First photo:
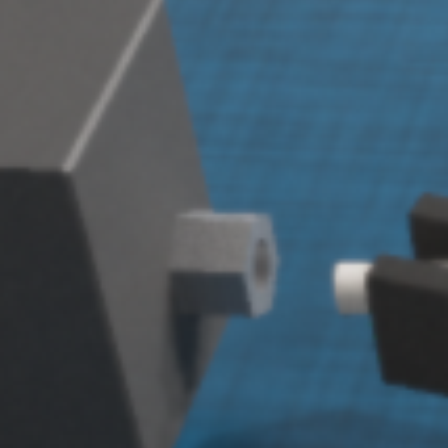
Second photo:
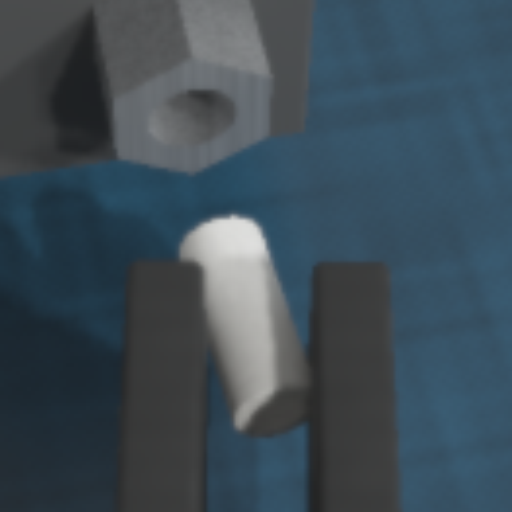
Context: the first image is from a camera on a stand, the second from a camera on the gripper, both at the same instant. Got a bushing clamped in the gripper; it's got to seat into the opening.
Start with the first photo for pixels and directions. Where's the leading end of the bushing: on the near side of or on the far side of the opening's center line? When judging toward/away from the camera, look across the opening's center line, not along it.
Far side
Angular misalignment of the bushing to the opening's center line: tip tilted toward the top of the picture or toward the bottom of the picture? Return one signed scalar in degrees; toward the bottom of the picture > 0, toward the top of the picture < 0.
4
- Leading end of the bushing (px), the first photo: (341, 289)
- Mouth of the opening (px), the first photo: (261, 266)
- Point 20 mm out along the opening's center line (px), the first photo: (407, 273)
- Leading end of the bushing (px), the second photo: (220, 245)
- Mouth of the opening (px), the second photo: (193, 118)
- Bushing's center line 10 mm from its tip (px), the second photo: (254, 345)
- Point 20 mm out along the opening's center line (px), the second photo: (243, 321)
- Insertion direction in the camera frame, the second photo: [-0.22, -0.81, 0.54]
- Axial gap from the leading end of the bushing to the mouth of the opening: 10 mm
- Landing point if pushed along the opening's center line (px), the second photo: (195, 144)
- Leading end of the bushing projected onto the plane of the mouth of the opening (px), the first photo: (266, 286)
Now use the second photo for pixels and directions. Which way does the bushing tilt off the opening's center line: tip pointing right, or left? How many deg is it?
Left, 4°
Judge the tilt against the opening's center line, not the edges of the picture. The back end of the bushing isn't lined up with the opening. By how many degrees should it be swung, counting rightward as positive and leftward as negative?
-4°
